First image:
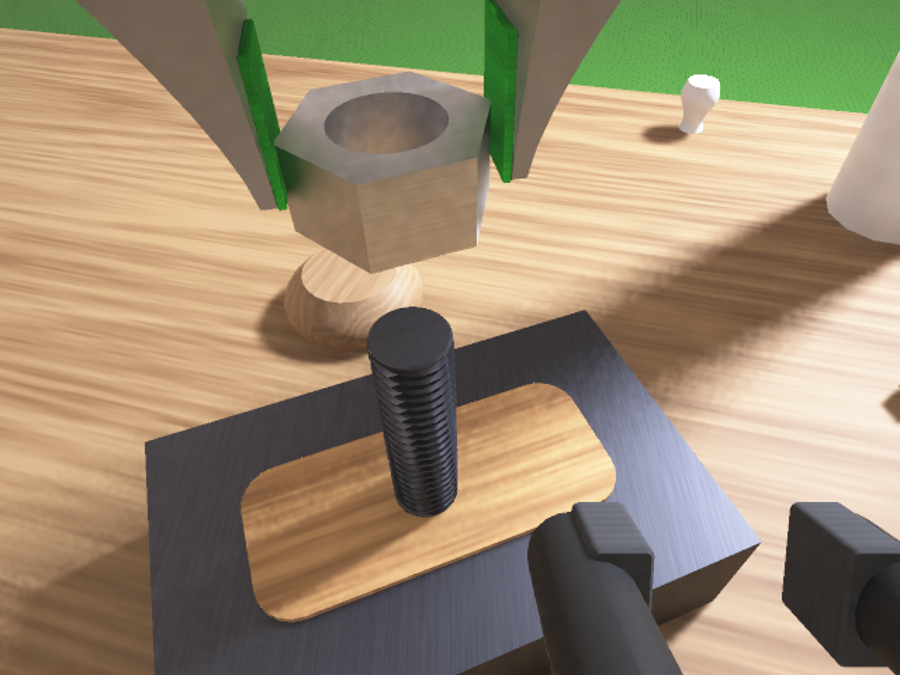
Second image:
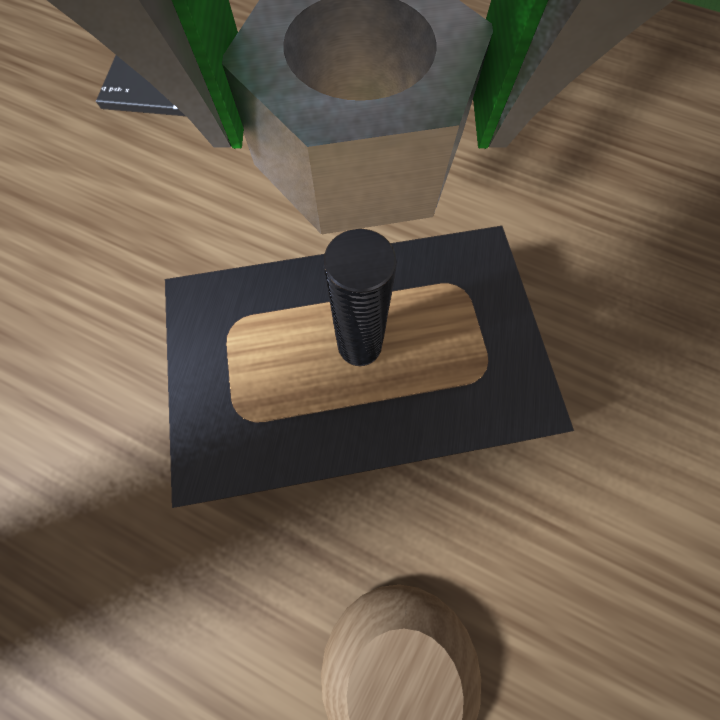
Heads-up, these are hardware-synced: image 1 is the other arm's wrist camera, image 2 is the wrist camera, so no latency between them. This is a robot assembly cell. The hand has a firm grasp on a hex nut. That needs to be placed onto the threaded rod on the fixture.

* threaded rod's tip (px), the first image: (409, 335)
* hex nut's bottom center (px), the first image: (396, 208)
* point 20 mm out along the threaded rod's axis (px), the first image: (402, 266)
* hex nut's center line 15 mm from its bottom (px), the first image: (387, 132)
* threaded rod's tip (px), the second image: (359, 258)
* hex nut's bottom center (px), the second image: (359, 150)
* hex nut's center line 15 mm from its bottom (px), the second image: (359, 59)
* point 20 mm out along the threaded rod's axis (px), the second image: (359, 205)
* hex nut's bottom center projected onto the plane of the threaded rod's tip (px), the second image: (359, 258)
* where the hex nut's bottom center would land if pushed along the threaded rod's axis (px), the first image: (409, 334)
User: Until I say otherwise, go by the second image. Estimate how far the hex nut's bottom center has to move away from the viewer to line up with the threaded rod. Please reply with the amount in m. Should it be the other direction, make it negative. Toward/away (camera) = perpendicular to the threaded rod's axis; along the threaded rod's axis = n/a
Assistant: 0.0001
